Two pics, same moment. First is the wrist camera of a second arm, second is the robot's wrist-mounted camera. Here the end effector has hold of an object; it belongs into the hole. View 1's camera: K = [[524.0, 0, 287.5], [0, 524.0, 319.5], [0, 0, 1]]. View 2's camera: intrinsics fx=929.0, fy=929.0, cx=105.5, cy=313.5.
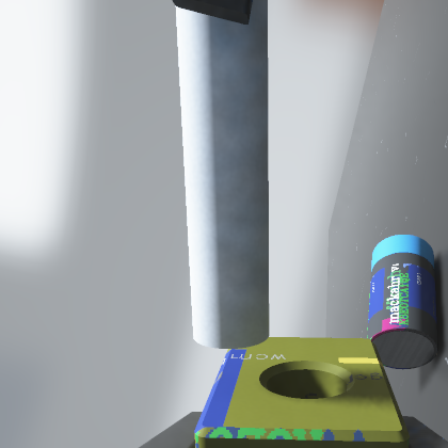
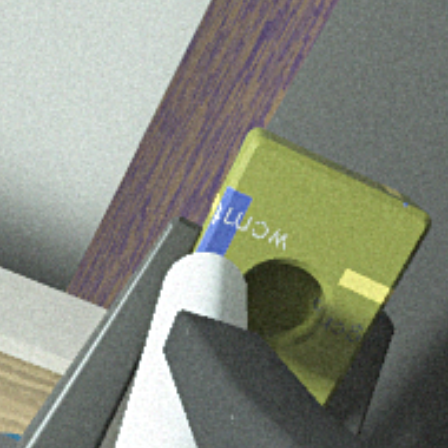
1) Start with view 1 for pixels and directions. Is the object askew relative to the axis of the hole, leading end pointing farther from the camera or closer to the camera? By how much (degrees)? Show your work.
Leading end at (231, 335)
30 mm back along its center line: (226, 154)
If it were straight, that would be at (226, 154)
The difference has a component of 0.4 px closer to the camera
At about 0.5 px/mm, that's 0.4 / 0.5 = 0.8 mm
Its tail end leans asin(0.8 / 30) = 2° that way, so its leading end points farther from the camera
Final answer: 2° farther
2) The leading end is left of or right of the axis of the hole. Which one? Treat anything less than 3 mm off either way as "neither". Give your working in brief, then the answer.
Leading end at (231, 335), hole at (306, 378)
Gap along the axis ≈ 8.3 mm
Pushed straight in, it lands at (232, 378)
Its miss has a component of 74.1 px left
Scale that way ≈ 5.57 px/mm
Offset = 74.1 / 5.57 = 13.3 mm
Final answer: Left
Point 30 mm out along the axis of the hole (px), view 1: (309, 208)
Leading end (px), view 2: (204, 293)
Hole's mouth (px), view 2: (281, 308)
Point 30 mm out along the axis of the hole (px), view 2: (291, 371)
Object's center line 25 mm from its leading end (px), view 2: (196, 348)
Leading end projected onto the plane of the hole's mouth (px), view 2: (206, 279)
